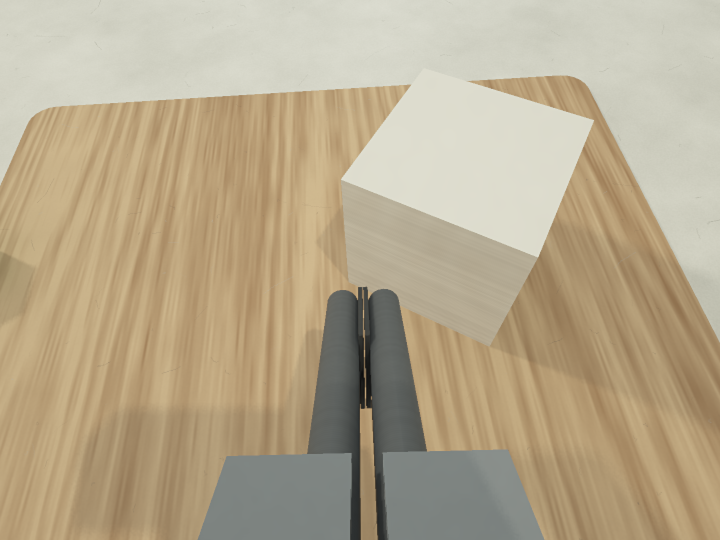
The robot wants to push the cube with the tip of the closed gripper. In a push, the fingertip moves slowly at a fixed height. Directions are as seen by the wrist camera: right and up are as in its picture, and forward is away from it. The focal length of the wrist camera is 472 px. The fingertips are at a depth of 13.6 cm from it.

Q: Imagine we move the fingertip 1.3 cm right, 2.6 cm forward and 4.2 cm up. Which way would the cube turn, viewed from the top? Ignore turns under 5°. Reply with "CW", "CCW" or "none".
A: CW

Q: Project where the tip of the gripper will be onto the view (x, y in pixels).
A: [401, 188]

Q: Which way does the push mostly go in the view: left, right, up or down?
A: up

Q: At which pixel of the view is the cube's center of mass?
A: [457, 210]

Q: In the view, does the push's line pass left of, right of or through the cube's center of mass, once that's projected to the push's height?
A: Left of it

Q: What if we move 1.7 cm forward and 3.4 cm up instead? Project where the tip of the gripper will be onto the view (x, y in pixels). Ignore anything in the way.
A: [363, 210]

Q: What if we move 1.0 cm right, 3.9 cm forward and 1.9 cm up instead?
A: [389, 256]
